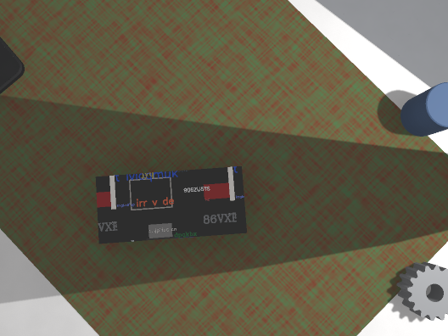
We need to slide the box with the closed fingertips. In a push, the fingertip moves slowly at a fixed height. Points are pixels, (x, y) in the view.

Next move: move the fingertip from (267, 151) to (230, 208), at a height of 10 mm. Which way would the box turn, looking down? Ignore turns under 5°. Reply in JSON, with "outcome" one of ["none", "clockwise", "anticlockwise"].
{"outcome": "clockwise"}
